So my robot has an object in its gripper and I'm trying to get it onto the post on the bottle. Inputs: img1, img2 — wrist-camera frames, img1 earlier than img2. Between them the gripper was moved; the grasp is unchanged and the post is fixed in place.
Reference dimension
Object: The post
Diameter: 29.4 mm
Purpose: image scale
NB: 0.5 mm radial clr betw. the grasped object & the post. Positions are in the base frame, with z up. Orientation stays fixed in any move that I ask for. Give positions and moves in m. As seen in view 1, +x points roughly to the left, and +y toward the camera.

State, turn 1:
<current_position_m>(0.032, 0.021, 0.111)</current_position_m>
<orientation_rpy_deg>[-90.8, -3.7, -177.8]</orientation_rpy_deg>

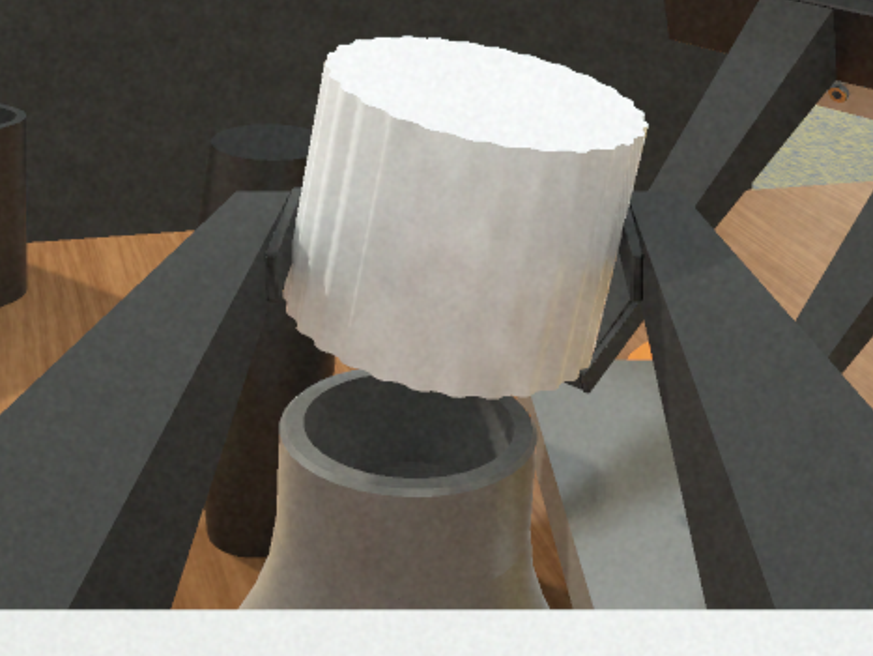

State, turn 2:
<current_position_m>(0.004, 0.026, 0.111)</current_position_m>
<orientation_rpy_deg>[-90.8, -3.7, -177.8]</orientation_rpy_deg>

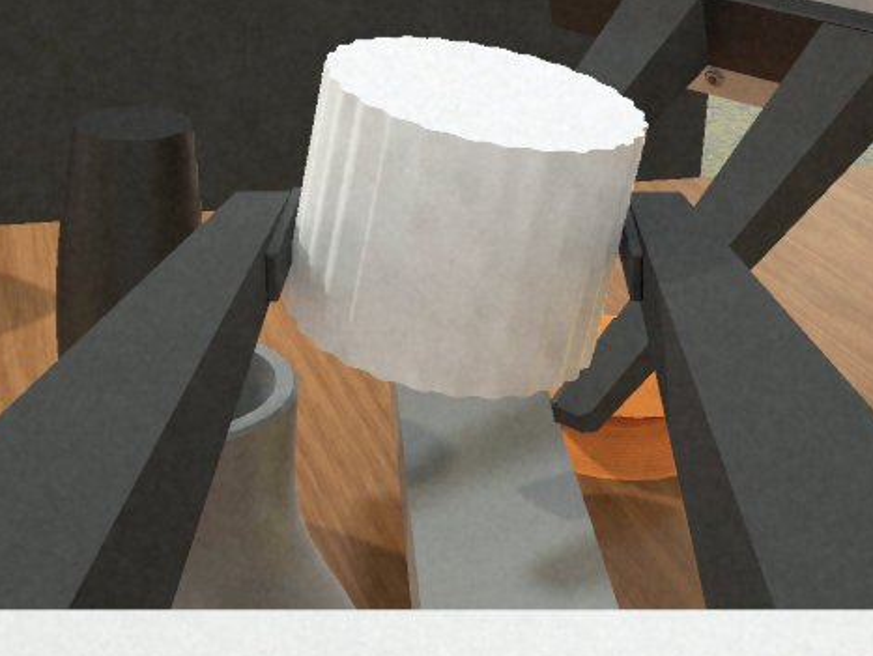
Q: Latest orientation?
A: [-90.8, -3.7, -177.8]
